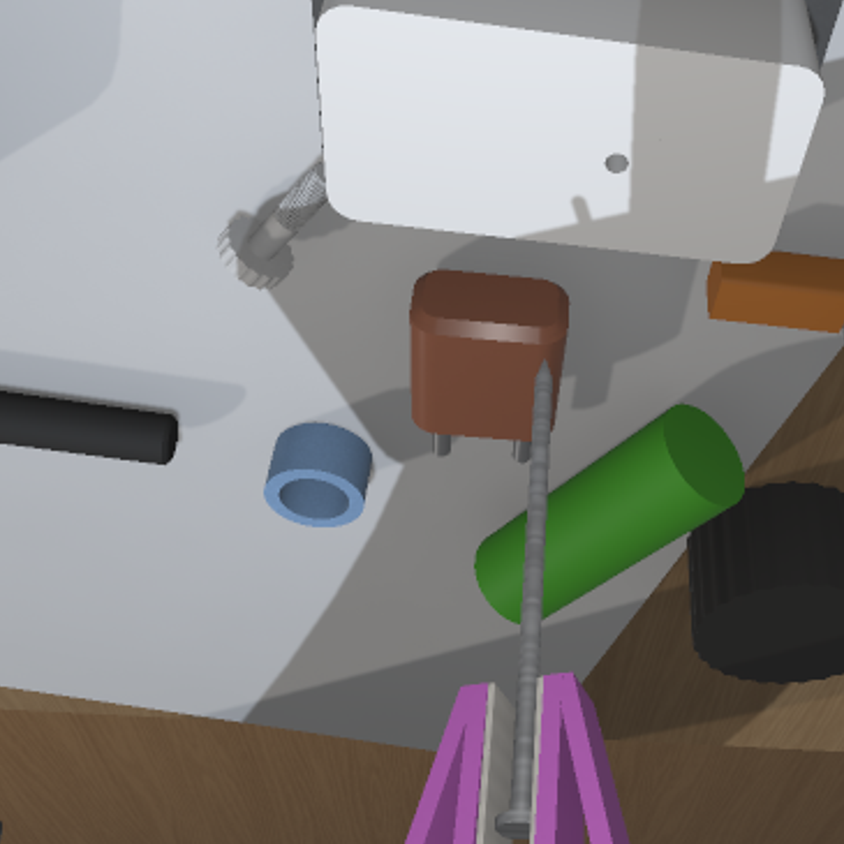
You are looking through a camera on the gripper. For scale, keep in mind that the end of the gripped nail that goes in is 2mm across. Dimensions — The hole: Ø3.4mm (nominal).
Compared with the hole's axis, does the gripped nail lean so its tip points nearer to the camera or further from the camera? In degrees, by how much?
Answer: 1 degree nearer
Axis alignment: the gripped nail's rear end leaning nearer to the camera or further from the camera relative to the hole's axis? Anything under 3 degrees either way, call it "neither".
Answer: neither
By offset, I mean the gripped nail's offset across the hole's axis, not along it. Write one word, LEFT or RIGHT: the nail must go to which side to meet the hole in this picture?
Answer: RIGHT
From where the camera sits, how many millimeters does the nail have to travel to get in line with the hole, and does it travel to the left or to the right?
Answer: 9 mm, to the right
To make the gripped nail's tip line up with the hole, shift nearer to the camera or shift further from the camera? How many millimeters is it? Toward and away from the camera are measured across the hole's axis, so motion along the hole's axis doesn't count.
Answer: 4 mm further
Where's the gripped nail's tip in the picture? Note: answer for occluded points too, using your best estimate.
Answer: [544, 360]
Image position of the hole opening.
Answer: [616, 163]
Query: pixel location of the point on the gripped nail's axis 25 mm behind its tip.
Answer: [535, 542]
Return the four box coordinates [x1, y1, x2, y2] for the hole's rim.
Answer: [604, 153, 628, 173]
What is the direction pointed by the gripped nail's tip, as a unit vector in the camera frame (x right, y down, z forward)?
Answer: [0.00, -0.79, 0.62]
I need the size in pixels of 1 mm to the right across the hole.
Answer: 7.0
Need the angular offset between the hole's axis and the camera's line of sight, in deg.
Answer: 37
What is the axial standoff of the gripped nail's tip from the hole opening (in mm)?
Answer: 43
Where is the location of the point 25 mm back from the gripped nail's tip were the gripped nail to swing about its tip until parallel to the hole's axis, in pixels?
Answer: [535, 540]
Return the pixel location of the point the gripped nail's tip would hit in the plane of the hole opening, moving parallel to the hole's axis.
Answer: [556, 138]
